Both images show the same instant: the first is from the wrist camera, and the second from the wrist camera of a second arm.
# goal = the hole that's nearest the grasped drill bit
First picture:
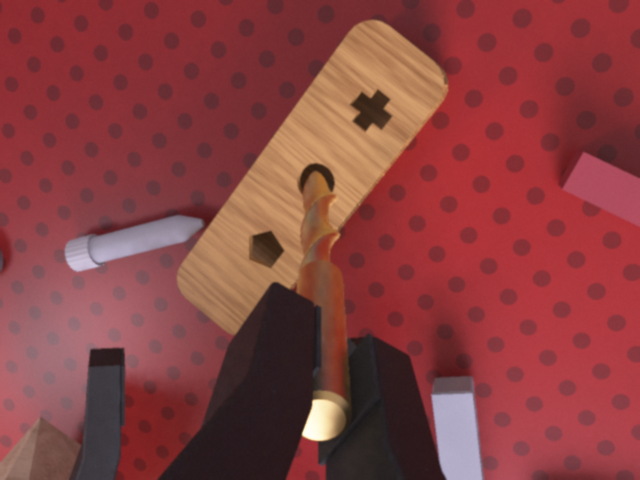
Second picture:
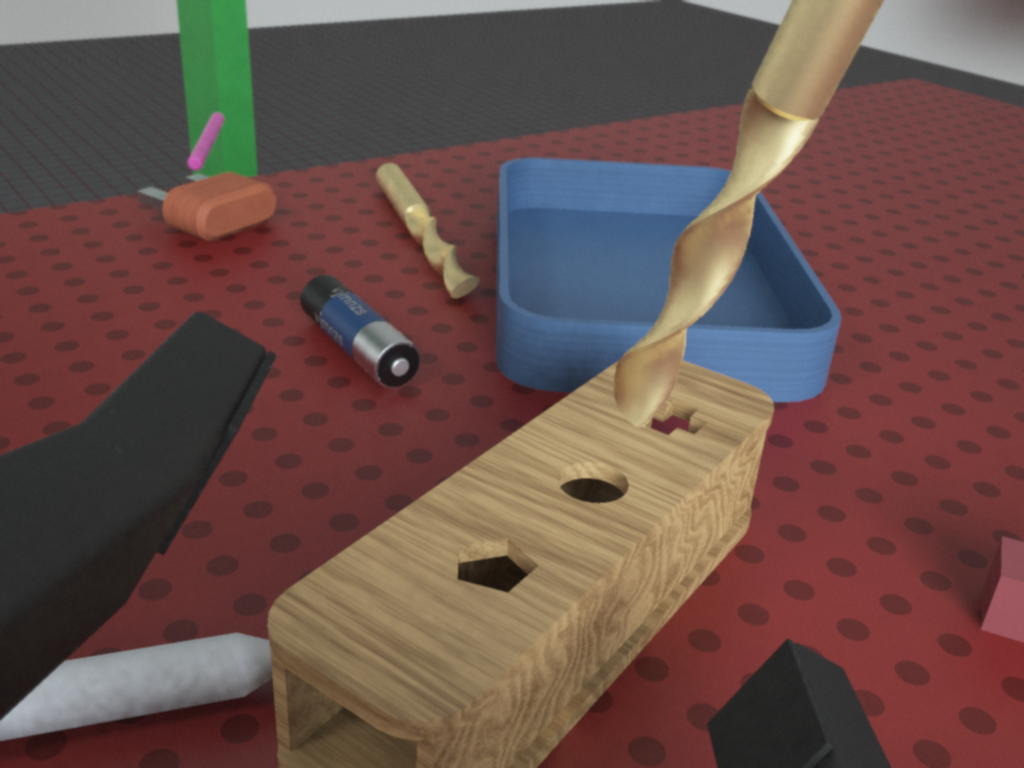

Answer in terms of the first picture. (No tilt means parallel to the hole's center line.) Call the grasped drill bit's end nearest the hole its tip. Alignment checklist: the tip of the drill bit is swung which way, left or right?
left
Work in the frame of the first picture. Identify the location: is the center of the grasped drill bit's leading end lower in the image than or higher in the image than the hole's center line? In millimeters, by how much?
higher, 1.0 mm
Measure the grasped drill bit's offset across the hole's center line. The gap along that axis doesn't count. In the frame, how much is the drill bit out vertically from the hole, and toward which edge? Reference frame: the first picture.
1.0 mm, toward the top edge
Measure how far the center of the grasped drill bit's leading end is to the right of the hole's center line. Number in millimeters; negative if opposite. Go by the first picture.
5.1
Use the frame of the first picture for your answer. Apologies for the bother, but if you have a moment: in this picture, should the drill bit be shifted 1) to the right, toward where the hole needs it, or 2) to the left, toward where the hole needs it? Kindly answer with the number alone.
2
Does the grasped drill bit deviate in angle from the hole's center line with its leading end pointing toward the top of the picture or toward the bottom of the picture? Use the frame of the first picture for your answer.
up
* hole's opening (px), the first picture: (315, 182)
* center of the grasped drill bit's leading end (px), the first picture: (319, 186)
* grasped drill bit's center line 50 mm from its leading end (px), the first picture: (320, 255)
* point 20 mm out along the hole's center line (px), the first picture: (301, 190)
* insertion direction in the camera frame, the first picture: [0.22, -0.21, 0.95]
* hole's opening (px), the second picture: (593, 481)
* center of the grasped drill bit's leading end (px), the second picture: (629, 406)
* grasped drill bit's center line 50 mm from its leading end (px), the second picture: (747, 175)
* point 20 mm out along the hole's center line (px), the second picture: (604, 389)
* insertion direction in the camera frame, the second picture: [-0.06, 0.87, 0.49]
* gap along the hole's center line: 16.2 mm
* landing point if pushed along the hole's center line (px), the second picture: (619, 479)
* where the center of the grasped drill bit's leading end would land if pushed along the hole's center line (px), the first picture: (330, 179)
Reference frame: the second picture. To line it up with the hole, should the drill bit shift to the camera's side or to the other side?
the camera's side
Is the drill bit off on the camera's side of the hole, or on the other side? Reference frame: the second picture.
the other side
